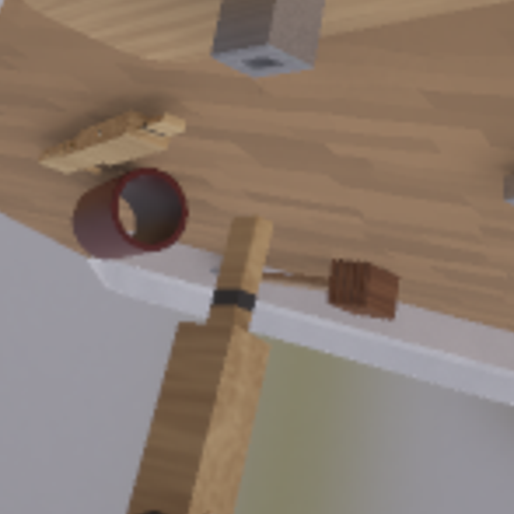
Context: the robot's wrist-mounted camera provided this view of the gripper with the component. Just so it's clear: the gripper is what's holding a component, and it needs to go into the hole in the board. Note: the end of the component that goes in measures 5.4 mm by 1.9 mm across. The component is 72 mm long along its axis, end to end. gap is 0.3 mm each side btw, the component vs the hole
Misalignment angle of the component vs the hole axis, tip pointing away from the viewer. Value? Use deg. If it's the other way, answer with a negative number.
7
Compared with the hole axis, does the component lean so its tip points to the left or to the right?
right
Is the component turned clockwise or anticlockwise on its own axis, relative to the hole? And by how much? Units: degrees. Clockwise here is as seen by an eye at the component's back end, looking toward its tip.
Hard to tell from this view: somewhere between 20° clockwise and 12° anticlockwise. I'd look again from closer, or from another side.
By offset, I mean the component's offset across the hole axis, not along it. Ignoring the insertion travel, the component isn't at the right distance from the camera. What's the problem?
It's too close to the camera.
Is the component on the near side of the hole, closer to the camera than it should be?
Yes
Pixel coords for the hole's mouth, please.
[260, 64]
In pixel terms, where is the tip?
[251, 220]
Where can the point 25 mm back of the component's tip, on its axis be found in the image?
[188, 474]
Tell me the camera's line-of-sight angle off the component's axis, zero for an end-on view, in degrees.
72°
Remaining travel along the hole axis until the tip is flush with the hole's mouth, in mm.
18.3 mm
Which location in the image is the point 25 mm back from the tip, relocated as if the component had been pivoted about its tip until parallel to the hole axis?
[204, 481]
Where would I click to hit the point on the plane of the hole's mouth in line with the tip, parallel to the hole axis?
[280, 59]
